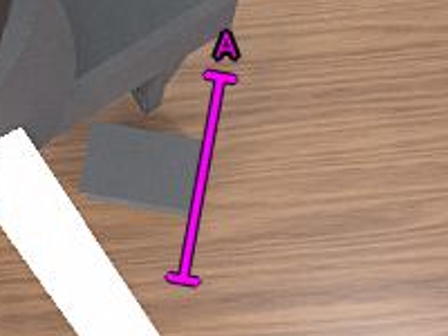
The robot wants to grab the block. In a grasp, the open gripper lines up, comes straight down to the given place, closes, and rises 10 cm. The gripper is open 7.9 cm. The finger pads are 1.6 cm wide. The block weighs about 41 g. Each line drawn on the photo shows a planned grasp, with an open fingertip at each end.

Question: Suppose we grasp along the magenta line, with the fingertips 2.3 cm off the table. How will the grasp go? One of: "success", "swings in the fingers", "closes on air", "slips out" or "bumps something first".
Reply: success
